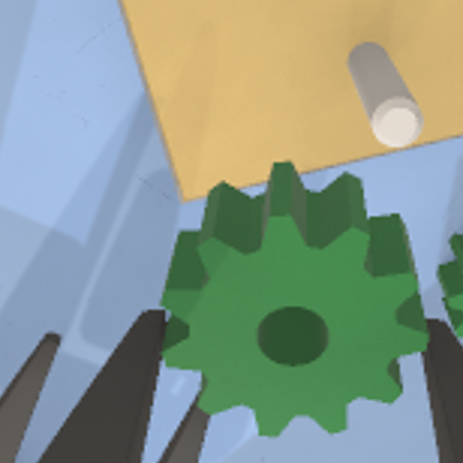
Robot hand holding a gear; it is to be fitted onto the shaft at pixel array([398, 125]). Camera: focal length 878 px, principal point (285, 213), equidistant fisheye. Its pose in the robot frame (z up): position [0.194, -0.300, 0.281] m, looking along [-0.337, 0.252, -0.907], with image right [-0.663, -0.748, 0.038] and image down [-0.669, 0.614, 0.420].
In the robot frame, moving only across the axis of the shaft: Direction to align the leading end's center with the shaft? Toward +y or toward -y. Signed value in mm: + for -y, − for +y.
32
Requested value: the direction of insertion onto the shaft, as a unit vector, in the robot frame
[0.00, 0.00, -1.00]
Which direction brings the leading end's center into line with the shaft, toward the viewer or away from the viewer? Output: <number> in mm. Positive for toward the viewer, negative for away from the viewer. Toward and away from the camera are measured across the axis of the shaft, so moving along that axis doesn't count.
8
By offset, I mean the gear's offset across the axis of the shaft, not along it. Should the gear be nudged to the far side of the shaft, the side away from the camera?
No
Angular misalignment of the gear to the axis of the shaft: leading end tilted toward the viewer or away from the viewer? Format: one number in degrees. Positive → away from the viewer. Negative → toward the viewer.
-1
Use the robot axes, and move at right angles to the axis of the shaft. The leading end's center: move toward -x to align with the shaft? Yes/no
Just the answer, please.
yes
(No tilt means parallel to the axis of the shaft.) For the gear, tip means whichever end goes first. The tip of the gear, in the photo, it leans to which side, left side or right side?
right
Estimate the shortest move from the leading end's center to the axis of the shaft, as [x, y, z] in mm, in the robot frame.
[-6.7, -32.2, 0.0]
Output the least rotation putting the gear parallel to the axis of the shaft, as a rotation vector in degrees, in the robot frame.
[4, 0, 0]
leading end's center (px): (293, 272)
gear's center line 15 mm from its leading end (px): (293, 312)
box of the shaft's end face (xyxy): [380, 107, 417, 142]
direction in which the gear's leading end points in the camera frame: [0.01, -0.45, 0.89]
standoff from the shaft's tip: 46 mm
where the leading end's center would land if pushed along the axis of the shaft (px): (285, 186)
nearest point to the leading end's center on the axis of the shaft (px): (434, 199)
